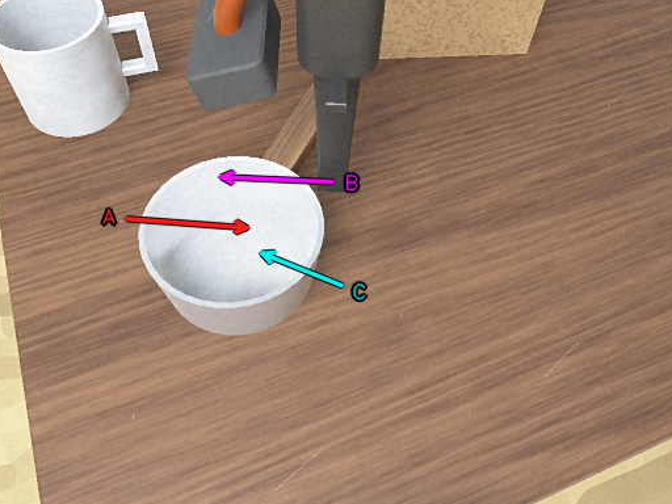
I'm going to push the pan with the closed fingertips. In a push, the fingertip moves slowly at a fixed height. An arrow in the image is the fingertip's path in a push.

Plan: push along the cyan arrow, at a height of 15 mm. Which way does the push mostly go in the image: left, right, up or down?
left

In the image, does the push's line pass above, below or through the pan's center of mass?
Through it

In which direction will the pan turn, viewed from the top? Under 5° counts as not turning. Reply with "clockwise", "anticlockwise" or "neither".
neither
